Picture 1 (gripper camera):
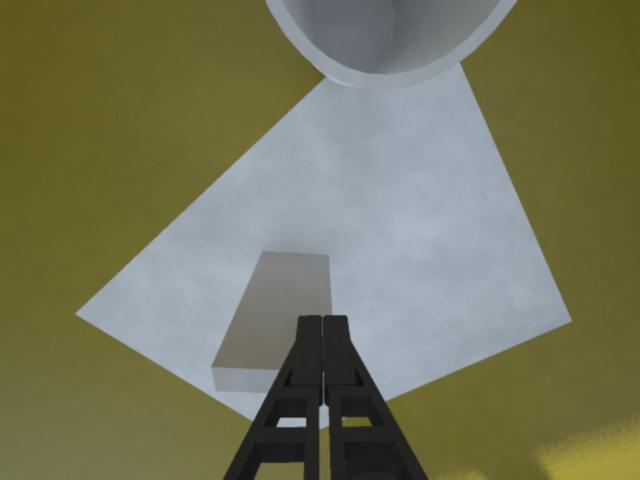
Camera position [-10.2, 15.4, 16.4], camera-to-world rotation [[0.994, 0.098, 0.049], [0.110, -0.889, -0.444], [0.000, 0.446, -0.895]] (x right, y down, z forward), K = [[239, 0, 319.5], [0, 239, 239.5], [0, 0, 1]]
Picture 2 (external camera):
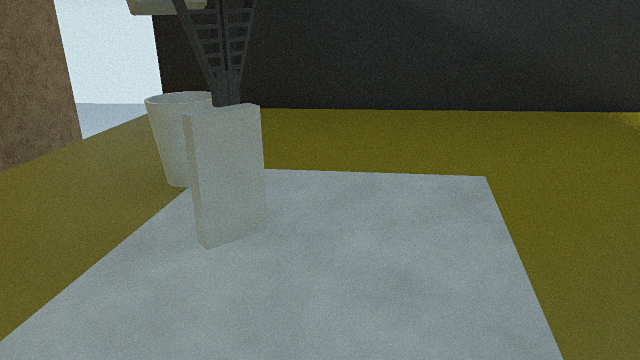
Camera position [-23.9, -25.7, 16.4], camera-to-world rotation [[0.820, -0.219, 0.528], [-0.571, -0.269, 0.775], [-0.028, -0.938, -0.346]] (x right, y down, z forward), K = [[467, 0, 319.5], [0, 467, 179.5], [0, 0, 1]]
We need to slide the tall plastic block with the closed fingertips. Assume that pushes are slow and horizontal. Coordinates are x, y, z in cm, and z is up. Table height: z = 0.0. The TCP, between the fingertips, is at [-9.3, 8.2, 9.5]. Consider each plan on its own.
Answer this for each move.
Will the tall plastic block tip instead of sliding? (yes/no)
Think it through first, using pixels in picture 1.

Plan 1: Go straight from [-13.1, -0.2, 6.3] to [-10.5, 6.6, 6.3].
Center of mass: [288, 303]
Path: [250, 376] to [297, 300]
The push is 6.3 cm up, and the edge of the base is 1.0 cm past the center of mass.
Tipping takes table friction over about 0.2, and most tables have more.
Answer: yes

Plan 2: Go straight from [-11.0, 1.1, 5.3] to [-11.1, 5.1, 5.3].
Center of mass: [288, 303]
Path: [286, 352] to [286, 307]
The push is 5.3 cm up, and the edge of the base is 0.8 cm past the center of mass.
Tipping takes table friction over about 0.2, and most tables have more.
Answer: yes
